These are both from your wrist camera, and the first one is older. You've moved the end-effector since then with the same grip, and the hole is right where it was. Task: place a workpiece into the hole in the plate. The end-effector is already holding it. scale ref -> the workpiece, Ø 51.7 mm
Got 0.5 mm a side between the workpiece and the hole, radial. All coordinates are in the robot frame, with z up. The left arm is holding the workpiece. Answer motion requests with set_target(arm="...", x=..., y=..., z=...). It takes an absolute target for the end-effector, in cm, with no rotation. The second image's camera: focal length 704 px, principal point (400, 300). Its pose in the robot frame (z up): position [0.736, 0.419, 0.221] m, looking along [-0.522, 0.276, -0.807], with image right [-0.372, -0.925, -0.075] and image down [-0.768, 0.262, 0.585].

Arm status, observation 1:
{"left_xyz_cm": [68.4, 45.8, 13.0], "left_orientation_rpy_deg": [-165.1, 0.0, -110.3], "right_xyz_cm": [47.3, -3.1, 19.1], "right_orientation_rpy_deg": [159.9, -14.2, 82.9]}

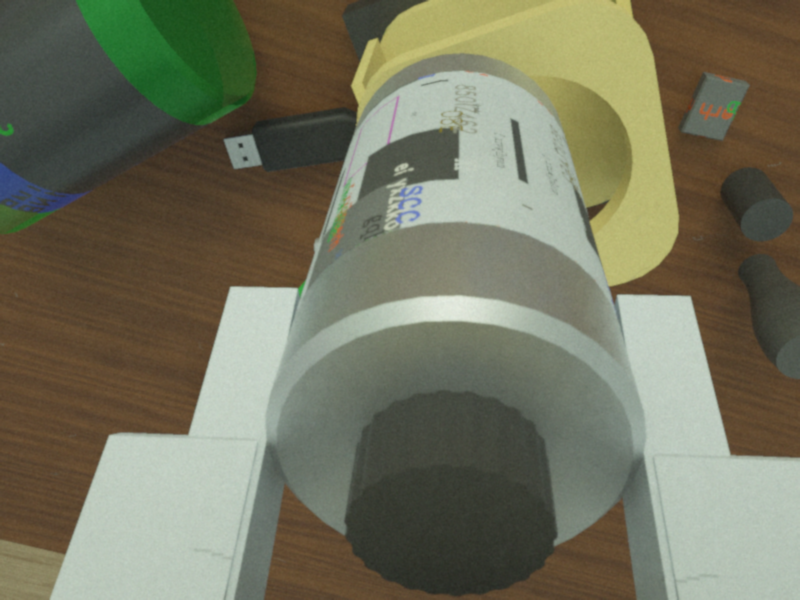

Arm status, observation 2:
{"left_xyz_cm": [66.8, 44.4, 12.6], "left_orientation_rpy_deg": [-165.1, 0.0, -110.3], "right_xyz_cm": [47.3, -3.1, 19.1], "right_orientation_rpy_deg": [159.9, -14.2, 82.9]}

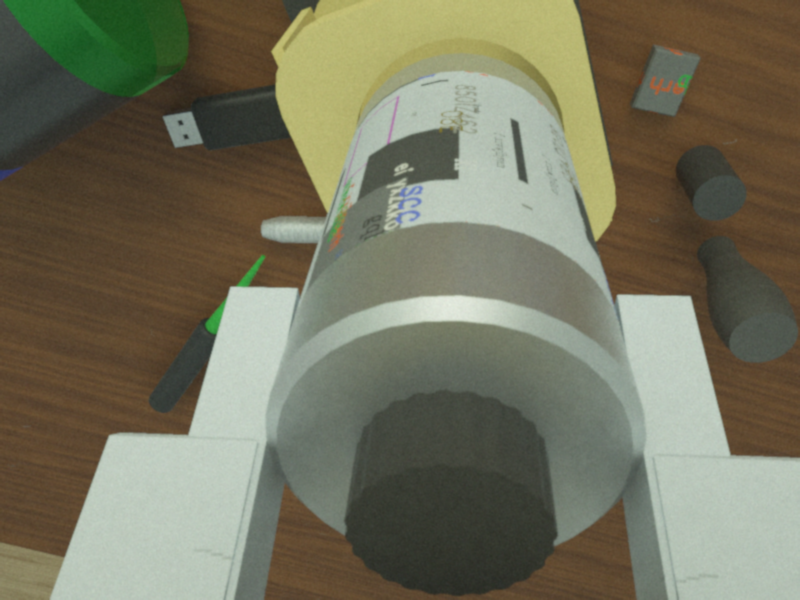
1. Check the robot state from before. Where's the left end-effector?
[66.8, 44.4, 12.6]

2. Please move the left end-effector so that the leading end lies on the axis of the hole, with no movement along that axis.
set_target(arm="left", x=66.8, y=44.4, z=12.6)
